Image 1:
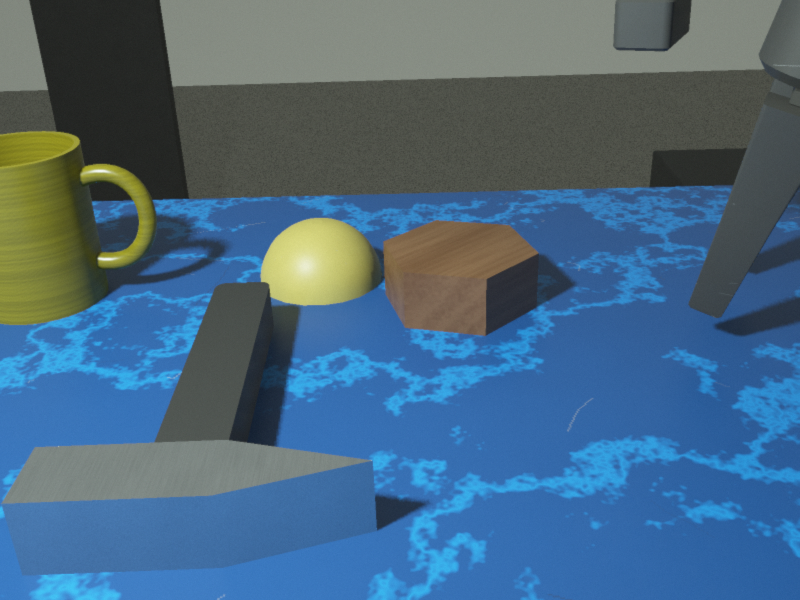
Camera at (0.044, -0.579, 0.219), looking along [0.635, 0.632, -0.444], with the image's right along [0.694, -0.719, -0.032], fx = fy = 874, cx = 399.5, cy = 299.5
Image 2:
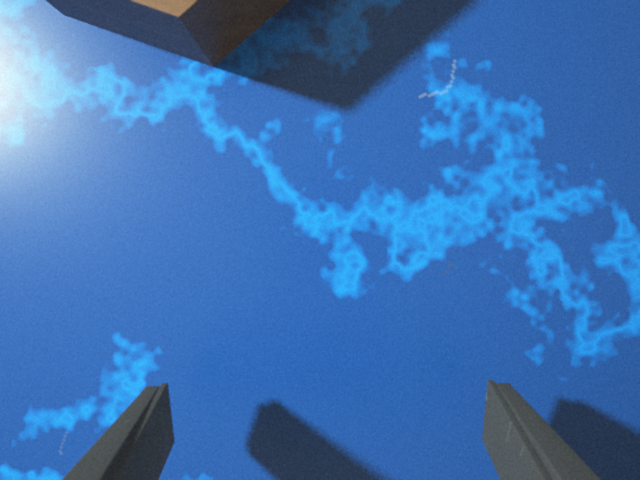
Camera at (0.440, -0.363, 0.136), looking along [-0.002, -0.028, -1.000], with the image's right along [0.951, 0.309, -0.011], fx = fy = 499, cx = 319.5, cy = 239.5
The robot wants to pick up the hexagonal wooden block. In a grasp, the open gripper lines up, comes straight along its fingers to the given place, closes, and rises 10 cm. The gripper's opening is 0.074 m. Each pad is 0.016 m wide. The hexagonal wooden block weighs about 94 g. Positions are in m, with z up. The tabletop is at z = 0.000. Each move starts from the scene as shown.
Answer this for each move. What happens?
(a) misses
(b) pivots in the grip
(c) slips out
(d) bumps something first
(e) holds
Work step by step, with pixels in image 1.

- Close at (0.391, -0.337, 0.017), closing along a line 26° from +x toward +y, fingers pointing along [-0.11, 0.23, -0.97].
Open fingertips: (524, 318) and (549, 259)
Their height above the table: 0.017 m
Way in: clear.
The fingers overlap it by 0.015 m from their tips.
They meet a corner or a slope.
That's too steep for friction to hold.
Answer: c

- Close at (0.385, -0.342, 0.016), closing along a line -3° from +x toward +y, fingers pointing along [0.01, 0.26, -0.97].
Open fingertips: (491, 319) and (581, 273)
Their height above the table: 0.016 m
Way in: clear.
Between the pads: nothing. They close 0.002 m to the side of it.
Answer: a
